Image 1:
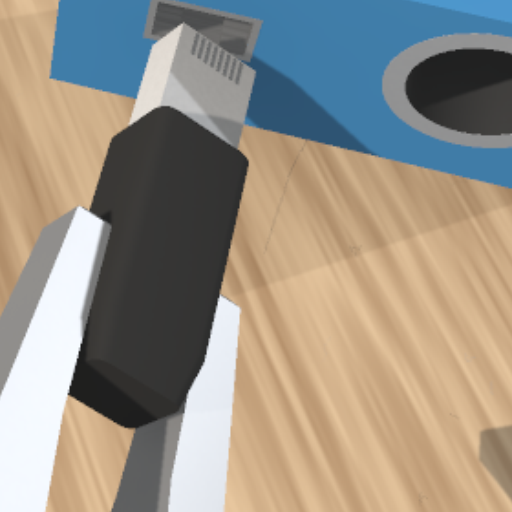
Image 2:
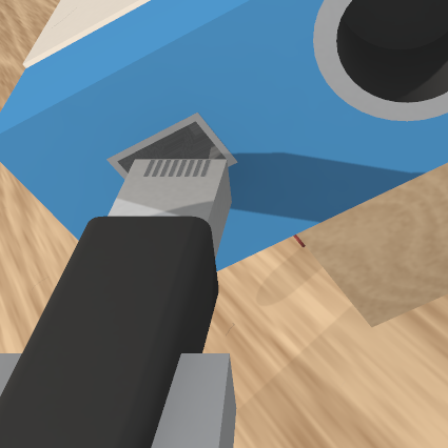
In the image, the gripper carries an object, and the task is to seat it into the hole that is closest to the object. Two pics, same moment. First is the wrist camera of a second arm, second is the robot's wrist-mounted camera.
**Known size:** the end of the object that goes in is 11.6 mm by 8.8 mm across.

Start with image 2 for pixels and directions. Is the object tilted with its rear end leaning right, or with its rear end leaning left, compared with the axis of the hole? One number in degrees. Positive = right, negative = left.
-5
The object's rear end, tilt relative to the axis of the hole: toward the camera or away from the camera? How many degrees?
Toward, 1°
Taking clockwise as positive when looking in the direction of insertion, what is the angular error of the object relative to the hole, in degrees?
28°
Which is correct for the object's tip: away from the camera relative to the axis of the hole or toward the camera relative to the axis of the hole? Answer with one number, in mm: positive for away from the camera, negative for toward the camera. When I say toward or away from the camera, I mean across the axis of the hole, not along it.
0
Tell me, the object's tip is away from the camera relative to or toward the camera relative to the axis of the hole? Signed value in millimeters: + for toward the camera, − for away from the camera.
0
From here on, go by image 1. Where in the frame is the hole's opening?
(201, 28)
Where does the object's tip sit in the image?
(204, 56)
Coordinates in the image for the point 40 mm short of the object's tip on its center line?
(132, 326)
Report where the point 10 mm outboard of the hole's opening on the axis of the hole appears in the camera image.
(188, 91)
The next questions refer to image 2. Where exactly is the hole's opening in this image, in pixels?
(172, 160)
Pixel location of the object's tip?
(184, 179)
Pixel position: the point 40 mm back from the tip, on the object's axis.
(85, 442)
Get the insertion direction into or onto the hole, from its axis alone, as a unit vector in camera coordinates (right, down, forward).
[-0.07, -0.50, 0.86]
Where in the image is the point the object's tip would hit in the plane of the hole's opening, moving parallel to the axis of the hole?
(187, 165)
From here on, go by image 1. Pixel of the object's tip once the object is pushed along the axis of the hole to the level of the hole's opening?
(208, 38)
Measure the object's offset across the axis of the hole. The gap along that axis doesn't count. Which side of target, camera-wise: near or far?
Far.
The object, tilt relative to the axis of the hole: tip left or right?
Right
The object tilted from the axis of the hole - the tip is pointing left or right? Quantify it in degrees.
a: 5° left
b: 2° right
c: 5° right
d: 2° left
b
